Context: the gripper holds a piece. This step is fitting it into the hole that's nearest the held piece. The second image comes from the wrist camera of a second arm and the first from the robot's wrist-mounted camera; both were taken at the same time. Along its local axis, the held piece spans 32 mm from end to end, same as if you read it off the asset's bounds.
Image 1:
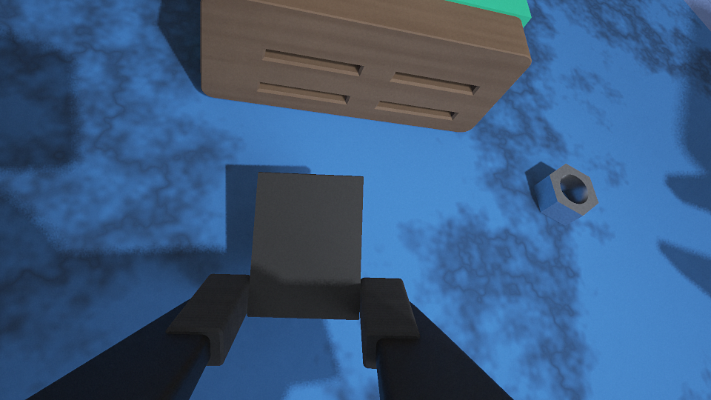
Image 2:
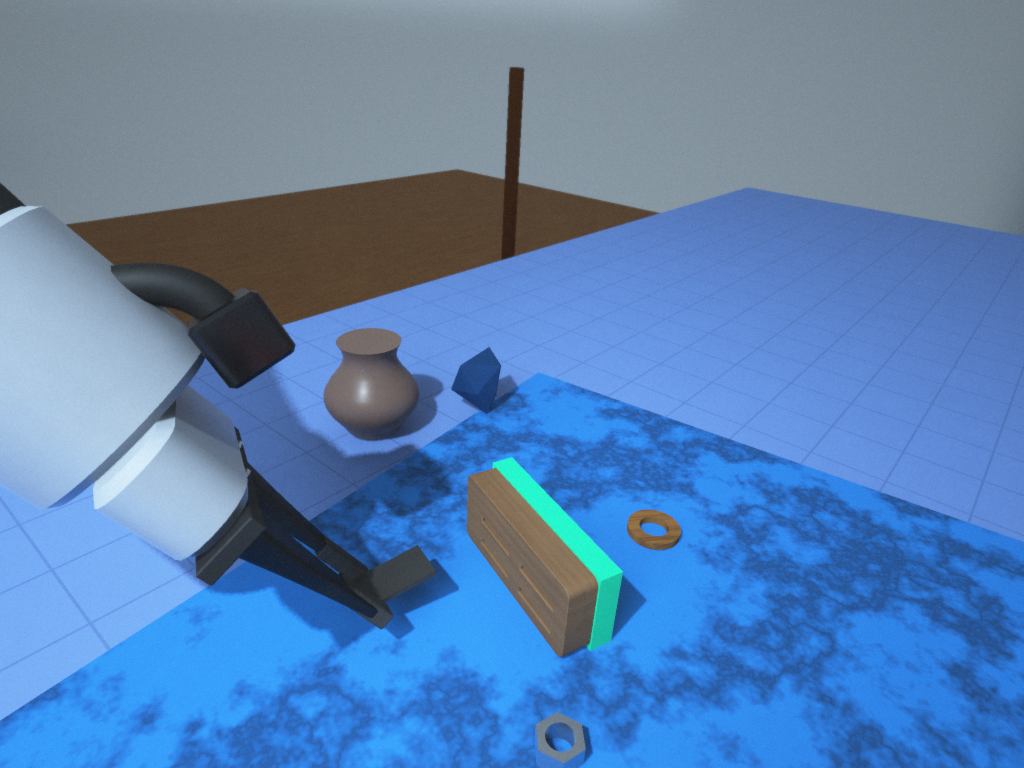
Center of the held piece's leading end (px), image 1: [311, 175]
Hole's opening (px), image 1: [313, 63]
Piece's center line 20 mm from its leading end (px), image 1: [306, 262]
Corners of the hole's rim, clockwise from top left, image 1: [265, 50], [361, 67], [358, 74], [264, 58]
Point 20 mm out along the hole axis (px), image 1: [314, 128]
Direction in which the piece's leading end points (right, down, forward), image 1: [0.03, -0.98, 0.20]
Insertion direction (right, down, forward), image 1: [-0.05, -0.91, 0.42]
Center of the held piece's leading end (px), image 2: [427, 558]
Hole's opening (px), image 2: [494, 534]
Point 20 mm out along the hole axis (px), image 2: [454, 548]
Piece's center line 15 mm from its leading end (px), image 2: [395, 576]
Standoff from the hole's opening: 32.4 mm
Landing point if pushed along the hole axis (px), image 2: [494, 535]
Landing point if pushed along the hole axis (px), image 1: [310, 65]
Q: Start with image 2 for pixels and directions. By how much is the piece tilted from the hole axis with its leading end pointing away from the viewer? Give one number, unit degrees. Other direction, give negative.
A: -10
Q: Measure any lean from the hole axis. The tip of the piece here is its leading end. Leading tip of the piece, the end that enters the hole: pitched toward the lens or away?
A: Toward the lens
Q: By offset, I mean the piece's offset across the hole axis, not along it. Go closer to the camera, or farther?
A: Closer.
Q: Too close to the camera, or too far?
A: Too far.
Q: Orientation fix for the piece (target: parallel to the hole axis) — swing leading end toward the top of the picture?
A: No
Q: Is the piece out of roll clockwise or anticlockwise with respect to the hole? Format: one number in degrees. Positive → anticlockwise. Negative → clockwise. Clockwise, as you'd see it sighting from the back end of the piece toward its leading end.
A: 15
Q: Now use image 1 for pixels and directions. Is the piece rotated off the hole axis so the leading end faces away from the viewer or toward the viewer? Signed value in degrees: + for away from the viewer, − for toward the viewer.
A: -14
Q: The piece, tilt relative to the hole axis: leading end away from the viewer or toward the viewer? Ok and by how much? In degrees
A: 14° toward
